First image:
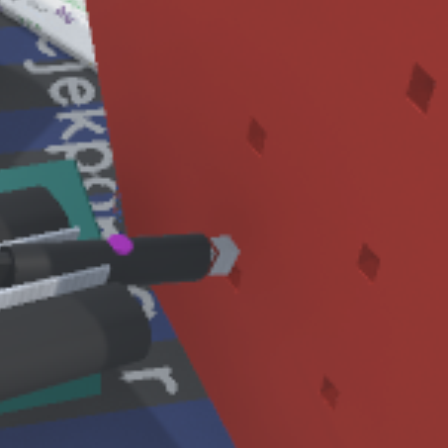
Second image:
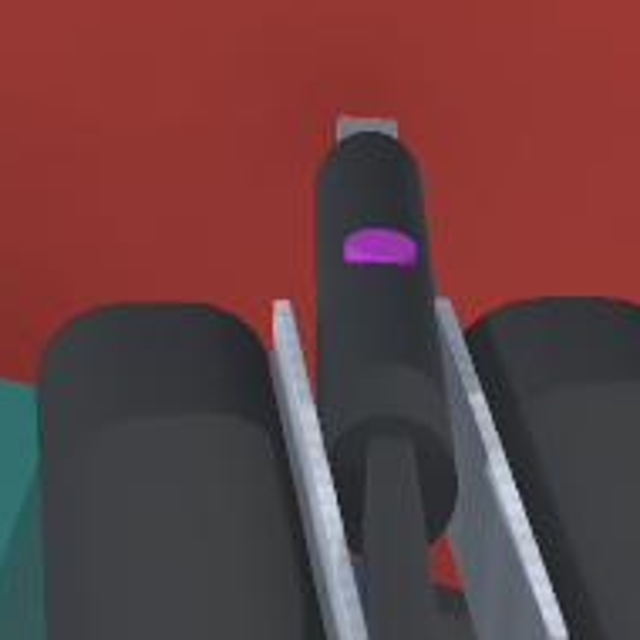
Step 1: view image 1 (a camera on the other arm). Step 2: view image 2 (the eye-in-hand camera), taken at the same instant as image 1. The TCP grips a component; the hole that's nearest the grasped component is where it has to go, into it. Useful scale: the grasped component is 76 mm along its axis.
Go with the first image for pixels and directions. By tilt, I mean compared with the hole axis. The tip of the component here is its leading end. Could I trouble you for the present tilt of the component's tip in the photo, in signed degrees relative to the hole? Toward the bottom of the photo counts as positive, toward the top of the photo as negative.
+15°
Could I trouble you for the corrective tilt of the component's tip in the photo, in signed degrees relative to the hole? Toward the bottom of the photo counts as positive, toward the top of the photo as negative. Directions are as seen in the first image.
-15°
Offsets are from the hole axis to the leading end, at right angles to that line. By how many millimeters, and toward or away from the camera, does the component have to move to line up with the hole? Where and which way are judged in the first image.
5.3 mm away from the camera.
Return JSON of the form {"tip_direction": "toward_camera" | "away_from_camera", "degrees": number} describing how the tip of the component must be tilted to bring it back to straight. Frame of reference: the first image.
{"tip_direction": "toward_camera", "degrees": 13}
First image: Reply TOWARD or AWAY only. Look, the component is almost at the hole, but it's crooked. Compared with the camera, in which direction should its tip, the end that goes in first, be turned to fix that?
TOWARD
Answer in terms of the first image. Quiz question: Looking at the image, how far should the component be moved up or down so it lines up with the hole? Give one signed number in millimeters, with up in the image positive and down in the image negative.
-3.1 mm
